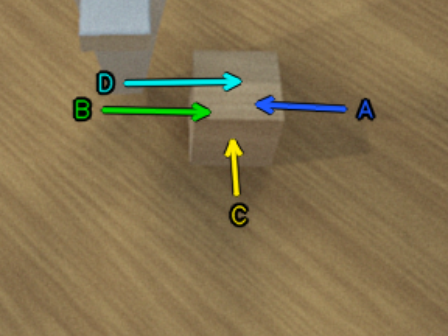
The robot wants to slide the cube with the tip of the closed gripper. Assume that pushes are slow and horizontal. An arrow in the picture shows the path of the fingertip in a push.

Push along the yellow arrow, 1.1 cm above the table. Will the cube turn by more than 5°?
No
